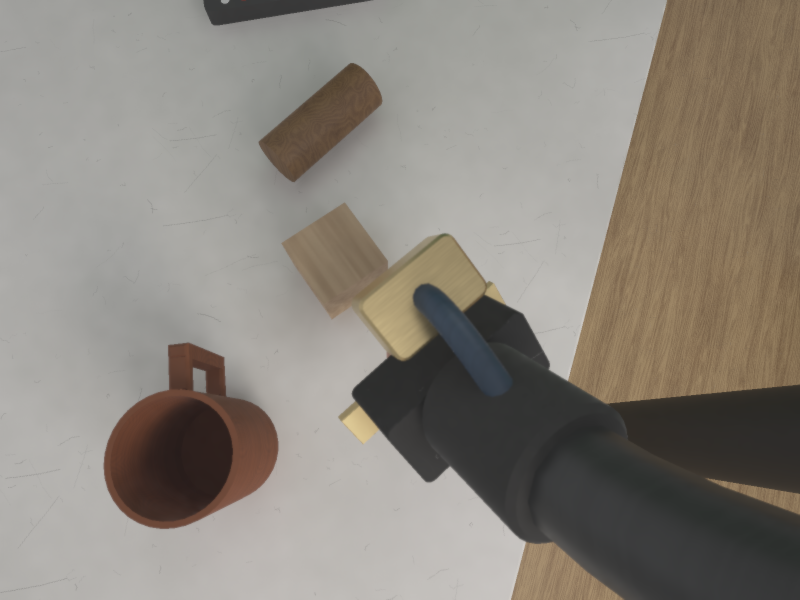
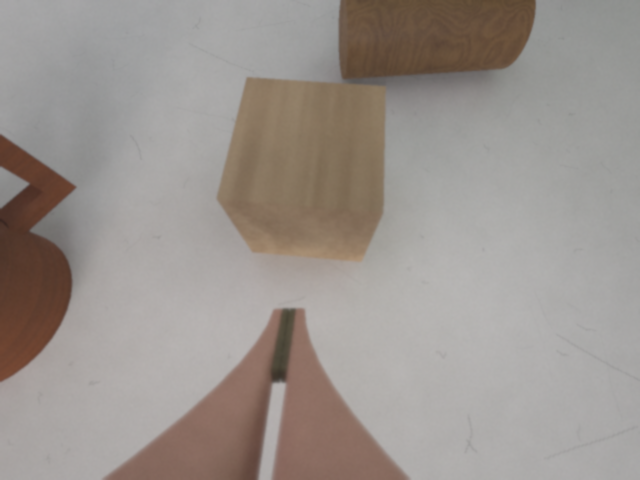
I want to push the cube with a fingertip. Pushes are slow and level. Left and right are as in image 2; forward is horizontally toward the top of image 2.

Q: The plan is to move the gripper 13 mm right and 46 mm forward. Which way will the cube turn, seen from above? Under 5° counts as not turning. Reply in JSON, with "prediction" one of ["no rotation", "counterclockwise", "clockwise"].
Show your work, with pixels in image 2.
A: The push goes from [289, 313] to [327, 192].
In image 2, it goes mostly up.
The center of mass is at [310, 179]. Projected to the push's height, it's at [309, 169].
The push's line passes right of the center of mass.
Pushing up, right of the center of mass, turns it counterclockwise.
Answer: {"prediction": "counterclockwise"}

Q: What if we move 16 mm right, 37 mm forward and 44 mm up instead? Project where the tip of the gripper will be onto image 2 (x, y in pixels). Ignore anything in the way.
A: [342, 129]

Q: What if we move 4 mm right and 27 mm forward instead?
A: [304, 236]

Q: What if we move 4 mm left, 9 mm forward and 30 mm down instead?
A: [288, 301]

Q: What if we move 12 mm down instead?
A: [292, 317]
